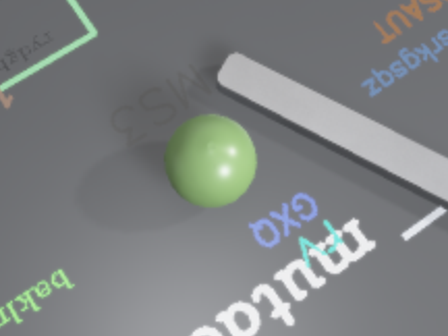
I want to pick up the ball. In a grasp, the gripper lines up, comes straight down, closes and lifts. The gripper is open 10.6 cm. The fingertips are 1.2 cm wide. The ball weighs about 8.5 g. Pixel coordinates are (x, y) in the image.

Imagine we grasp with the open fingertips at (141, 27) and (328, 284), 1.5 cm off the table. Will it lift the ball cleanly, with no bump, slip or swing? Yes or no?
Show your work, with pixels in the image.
Way in: clear.
The fingers overlap it by 1.5 cm from their tips.
Width at the pads: 2.8 cm
Once gripped, the pads press on it about 15° from head-on.
Weight: about 8.5 g
Center of mass: (210, 160), 0.8 cm horizontally from the middle of where it's gripped
The pads can hold that.
Answer: Yes
